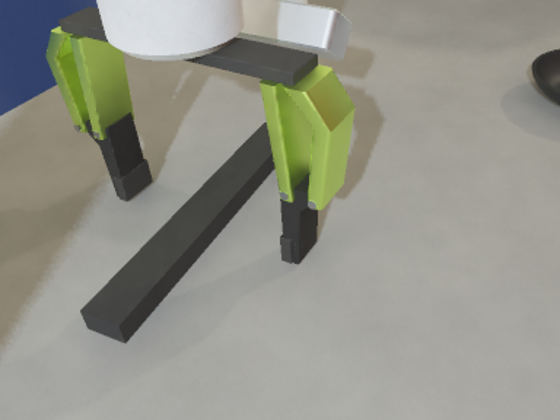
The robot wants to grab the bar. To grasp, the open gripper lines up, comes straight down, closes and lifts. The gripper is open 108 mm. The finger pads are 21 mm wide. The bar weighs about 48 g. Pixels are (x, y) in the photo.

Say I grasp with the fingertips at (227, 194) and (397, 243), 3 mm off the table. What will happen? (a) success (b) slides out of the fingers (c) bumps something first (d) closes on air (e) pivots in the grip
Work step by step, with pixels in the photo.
Way in: a finger hits the bar at (214, 191).
Answer: c
